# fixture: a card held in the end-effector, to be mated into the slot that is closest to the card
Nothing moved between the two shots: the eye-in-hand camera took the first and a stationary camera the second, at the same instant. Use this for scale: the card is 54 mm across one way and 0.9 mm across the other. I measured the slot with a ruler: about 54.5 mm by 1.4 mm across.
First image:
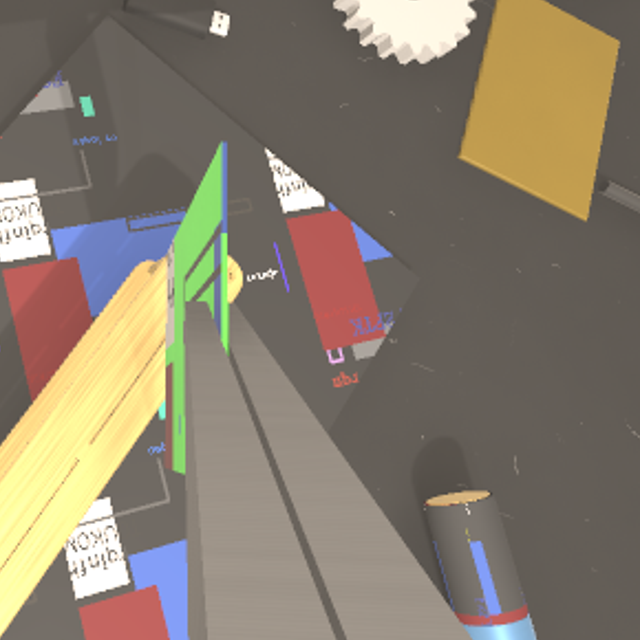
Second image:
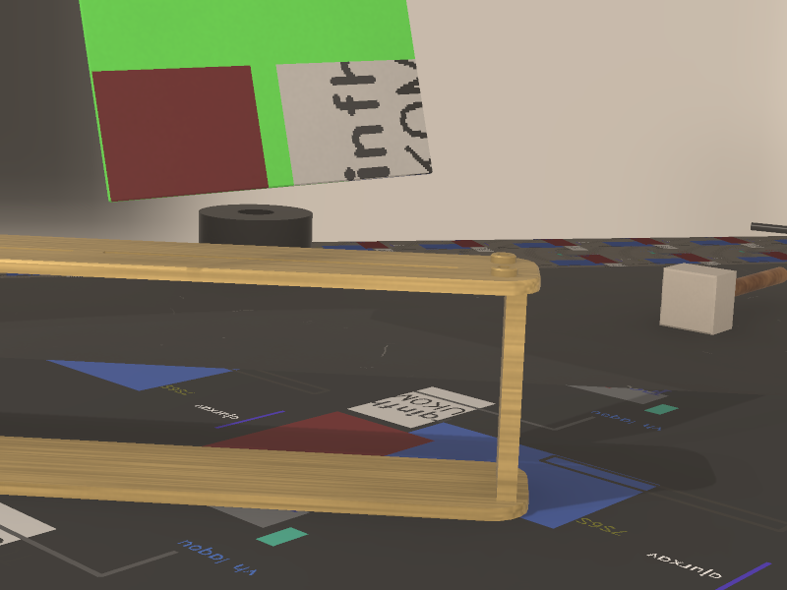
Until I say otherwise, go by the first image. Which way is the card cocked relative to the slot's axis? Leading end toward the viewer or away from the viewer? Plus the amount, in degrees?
16° away
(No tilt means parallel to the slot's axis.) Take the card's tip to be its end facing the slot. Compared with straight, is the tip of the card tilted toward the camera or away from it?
The tip is tilted 16° away from the camera.
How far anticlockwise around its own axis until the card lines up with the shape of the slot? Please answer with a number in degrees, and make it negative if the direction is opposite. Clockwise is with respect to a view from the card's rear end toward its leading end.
-36
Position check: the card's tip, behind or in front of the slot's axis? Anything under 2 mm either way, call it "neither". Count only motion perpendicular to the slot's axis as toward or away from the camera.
neither
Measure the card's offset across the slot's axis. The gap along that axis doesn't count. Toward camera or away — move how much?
1 mm toward the camera.
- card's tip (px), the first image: (167, 357)
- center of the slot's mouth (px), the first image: (147, 361)
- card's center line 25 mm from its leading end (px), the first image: (179, 347)
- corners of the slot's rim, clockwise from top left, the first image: (198, 285), (201, 288), (92, 442), (88, 439)
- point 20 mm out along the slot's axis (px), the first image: (176, 351)
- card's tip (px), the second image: (281, 187)
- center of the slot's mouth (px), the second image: (279, 259)
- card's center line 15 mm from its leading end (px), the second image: (266, 88)
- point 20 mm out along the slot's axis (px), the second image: (281, 128)
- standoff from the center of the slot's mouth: 11 mm
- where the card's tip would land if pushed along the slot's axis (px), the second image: (280, 261)
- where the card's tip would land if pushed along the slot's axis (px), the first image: (151, 363)
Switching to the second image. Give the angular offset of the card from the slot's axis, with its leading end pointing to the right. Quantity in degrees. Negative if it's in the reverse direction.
10
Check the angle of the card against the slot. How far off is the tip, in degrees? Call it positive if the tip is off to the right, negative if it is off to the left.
+10°
